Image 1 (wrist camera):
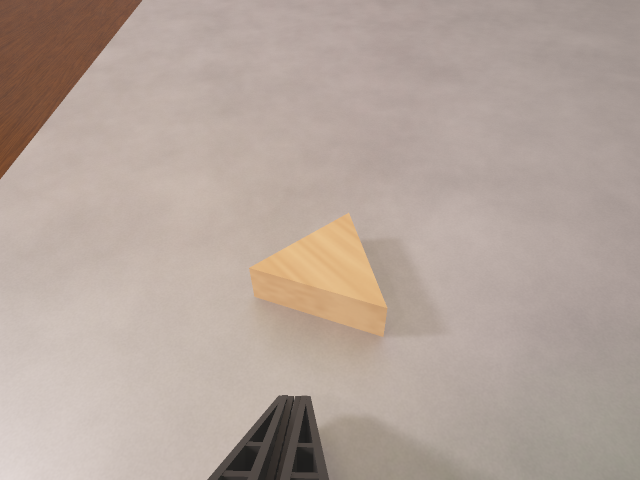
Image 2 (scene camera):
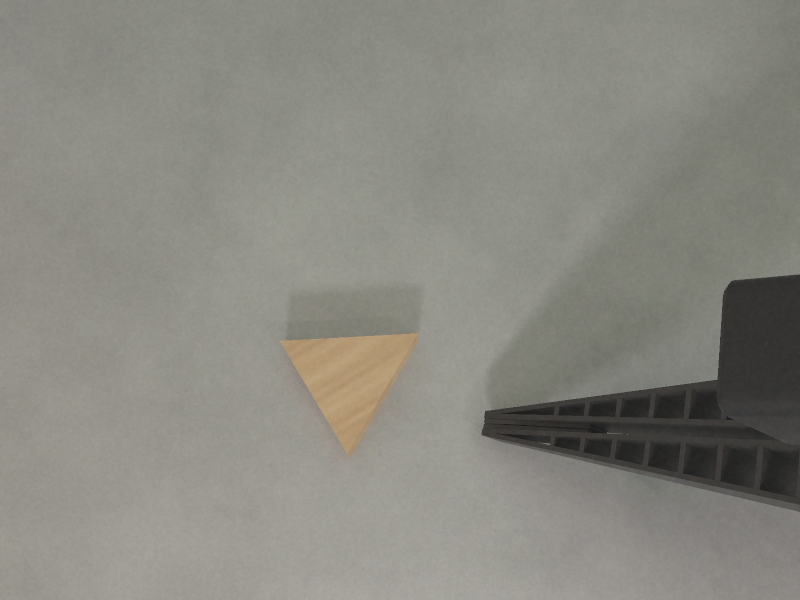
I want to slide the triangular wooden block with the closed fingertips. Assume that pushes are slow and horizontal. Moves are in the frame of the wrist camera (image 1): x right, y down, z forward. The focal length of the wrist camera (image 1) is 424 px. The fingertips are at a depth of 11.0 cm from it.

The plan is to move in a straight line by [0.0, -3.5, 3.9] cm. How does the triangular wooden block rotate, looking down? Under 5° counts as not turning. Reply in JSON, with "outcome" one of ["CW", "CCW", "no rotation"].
{"outcome": "CW"}

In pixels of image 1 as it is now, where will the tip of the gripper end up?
[302, 269]

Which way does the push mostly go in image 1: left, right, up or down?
up

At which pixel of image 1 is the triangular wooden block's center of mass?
[327, 274]
